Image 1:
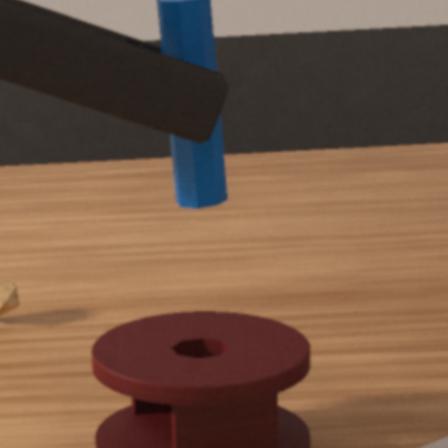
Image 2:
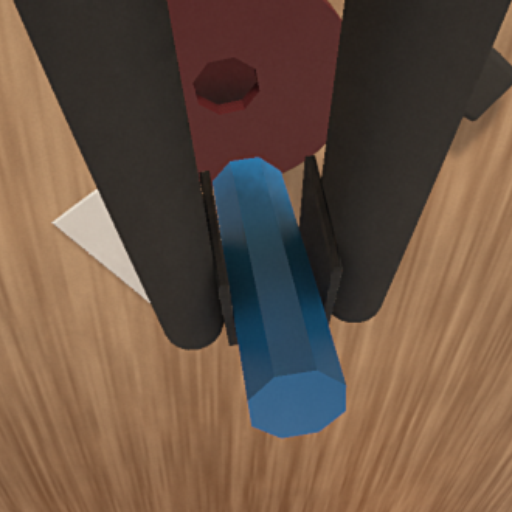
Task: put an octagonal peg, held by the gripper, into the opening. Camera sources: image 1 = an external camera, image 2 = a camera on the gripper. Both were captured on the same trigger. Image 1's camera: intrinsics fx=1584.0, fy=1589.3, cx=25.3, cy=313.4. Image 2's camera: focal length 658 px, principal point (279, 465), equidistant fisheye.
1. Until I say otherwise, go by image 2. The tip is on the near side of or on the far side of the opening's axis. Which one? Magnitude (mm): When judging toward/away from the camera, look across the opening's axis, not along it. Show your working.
Image 2: tip at (248, 188), opening at (226, 86)
Image 1: tip at (201, 201), opening at (200, 348)
Let g be the gap along the axis, d the offset away from image 2's camera, and s the offset to the right in image 2
s ≈ -0.6 mm
In image 2 it looks 19.5 mm out along the axis: 0.46 g + 0.89 d = 19.5
In image 1 it looks 38.1 mm out along the axis: 0.94 g + 0.11 d + 0.33 s = 38.1
Solving: g = 40.6 mm, d = 0.9 mm
=> Far side, 0.9 mm

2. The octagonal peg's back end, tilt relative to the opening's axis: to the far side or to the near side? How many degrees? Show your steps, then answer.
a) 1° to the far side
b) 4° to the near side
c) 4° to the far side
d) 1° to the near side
If it were straight, the octagonal peg would be seen about 36° from end-on
It's seen about 32° from end-on
Its back end leans 36 - 32 = 4° to the near side, so its tip points to the far side
=> b
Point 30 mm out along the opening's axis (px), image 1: (198, 240)
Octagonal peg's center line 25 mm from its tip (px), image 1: (193, 106)
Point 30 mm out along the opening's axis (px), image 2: (242, 152)
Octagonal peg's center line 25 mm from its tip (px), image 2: (267, 269)
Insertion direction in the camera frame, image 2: [-0.16, -0.85, 0.49]
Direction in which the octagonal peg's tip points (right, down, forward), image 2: [-0.15, -0.82, 0.56]
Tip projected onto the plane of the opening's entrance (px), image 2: (224, 90)
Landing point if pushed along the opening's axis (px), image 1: (204, 348)
